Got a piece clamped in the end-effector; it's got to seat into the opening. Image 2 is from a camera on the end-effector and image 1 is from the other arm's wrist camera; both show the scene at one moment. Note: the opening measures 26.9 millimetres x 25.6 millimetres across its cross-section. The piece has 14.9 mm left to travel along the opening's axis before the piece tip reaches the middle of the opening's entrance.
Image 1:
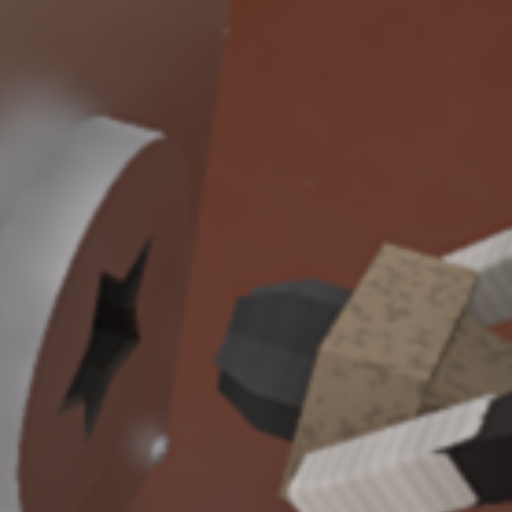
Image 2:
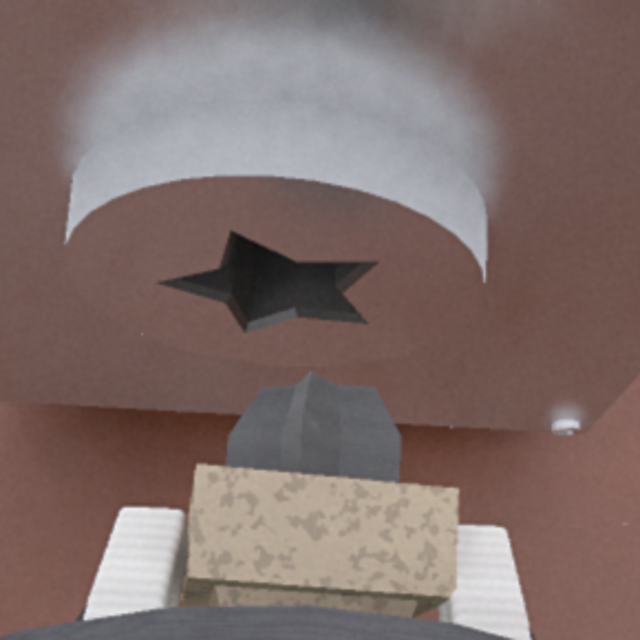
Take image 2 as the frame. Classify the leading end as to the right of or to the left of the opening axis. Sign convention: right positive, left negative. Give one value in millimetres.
6.6
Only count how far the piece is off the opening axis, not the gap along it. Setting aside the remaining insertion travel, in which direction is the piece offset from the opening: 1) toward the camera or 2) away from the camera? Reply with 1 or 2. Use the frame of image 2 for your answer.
1
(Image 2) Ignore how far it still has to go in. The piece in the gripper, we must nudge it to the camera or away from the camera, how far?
Away from the camera, 2.2 mm.
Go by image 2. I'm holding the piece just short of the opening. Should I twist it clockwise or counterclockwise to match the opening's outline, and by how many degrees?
Counterclockwise, 8 degrees.
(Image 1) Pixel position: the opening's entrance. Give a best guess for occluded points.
x=108, y=342
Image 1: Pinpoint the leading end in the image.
x=232, y=336
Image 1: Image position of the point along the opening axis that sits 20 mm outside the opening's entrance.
x=248, y=389
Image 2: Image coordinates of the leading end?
x=320, y=394
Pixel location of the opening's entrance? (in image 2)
x=276, y=289
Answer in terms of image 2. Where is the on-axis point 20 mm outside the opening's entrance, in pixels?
x=266, y=433
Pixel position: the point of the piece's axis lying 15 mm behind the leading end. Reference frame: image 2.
x=314, y=508
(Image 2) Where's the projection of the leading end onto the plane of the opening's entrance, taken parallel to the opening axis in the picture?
x=326, y=285
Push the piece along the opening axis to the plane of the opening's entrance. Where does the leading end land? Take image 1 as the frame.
x=129, y=302
